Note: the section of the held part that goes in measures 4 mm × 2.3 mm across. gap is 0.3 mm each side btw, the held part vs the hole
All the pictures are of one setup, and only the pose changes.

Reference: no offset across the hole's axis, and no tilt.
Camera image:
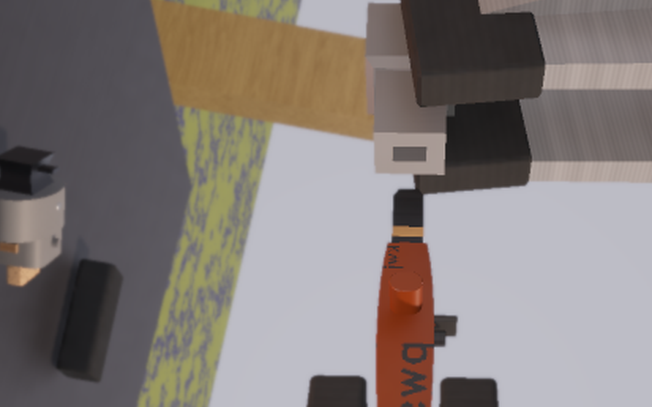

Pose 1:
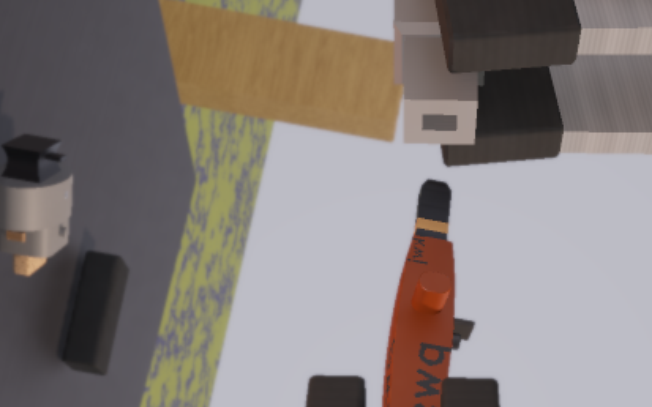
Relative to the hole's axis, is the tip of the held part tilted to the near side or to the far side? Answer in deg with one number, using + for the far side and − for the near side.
-3
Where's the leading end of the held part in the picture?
x=436, y=183
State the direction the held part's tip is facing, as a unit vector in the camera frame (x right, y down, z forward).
[0.09, -0.90, 0.43]

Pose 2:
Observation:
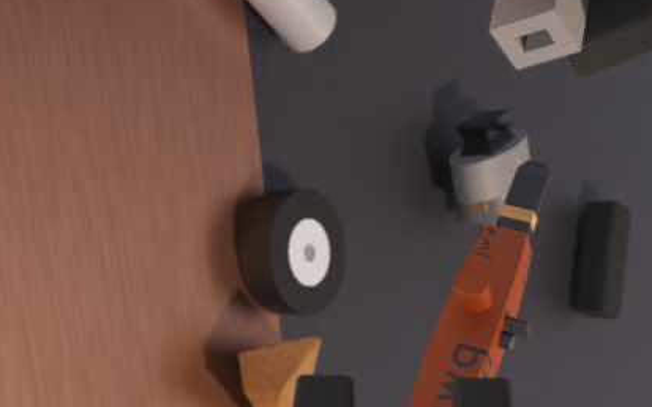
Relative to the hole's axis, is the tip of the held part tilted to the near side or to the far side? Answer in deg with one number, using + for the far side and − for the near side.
-8
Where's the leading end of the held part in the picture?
x=538, y=164
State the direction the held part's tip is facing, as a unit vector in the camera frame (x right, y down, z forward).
[0.36, -0.91, 0.22]

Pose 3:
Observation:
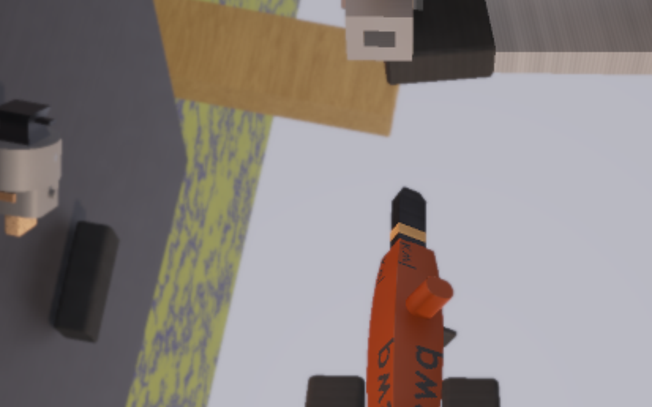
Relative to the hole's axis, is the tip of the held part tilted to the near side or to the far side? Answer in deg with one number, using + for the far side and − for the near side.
0
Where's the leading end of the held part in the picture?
x=409, y=192
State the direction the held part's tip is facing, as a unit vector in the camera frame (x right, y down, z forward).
[0.02, -0.88, 0.47]

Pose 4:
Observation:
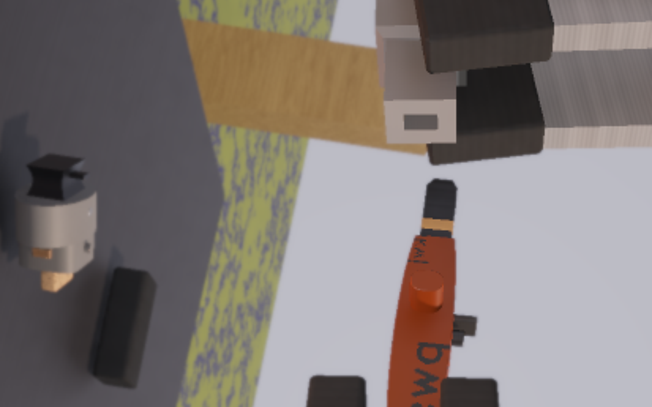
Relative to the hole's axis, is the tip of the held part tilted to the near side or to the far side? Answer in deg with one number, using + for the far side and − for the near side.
-4
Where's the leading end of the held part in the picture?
x=443, y=182
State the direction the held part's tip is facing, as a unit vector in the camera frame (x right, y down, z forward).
[0.11, -0.90, 0.42]

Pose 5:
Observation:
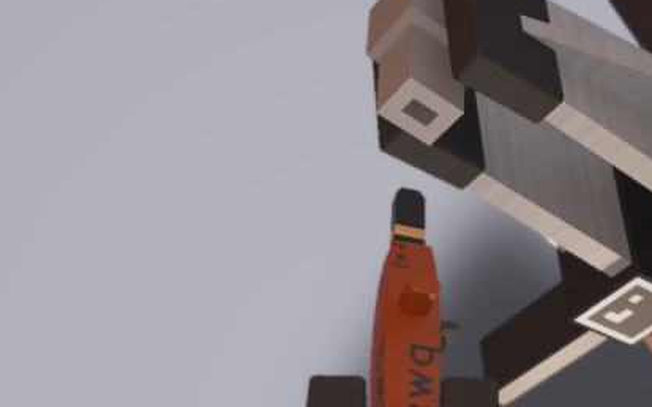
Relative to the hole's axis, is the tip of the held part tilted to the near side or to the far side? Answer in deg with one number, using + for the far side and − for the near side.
-4
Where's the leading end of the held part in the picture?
x=408, y=192
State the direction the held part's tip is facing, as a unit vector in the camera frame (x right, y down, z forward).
[0.01, -0.88, 0.47]

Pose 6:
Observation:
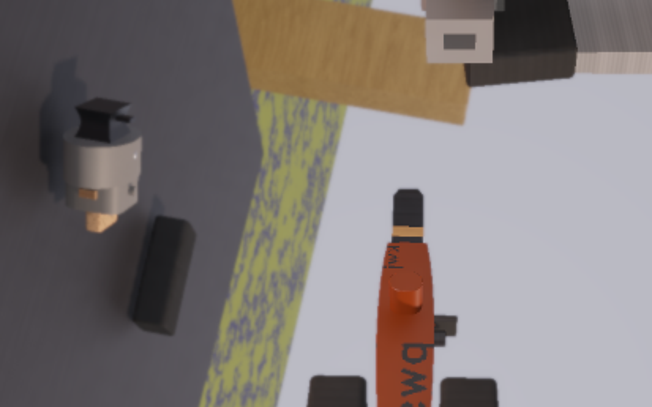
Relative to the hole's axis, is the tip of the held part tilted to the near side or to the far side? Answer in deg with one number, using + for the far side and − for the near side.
1
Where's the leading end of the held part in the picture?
x=408, y=192
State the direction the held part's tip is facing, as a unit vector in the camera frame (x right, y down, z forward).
[0.01, -0.88, 0.47]

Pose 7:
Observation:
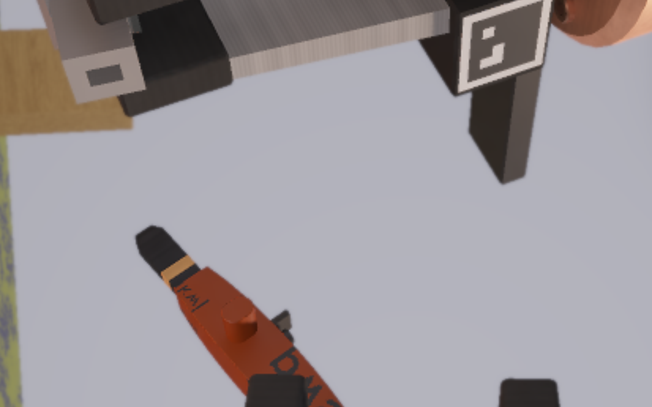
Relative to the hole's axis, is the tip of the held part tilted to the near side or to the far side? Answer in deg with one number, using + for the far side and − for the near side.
-2
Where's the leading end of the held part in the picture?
x=143, y=233
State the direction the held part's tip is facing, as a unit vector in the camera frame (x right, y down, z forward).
[-0.65, -0.70, 0.28]
